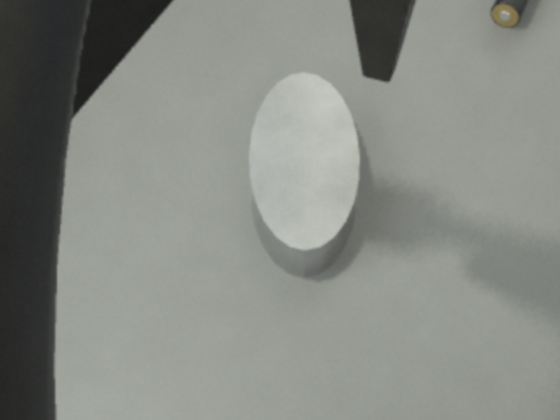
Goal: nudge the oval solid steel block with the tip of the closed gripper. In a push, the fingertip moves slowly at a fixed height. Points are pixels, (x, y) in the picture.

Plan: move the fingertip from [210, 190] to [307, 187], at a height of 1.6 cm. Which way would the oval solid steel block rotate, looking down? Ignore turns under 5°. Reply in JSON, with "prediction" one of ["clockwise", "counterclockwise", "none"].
{"prediction": "counterclockwise"}
